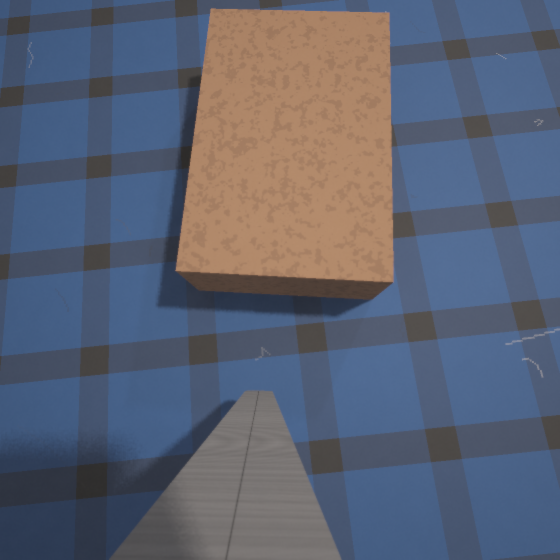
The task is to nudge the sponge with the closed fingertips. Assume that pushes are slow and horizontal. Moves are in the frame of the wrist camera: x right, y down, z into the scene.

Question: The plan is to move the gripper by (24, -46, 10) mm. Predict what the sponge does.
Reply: It slides, and turns counterclockwise by about 5° (seen from above).
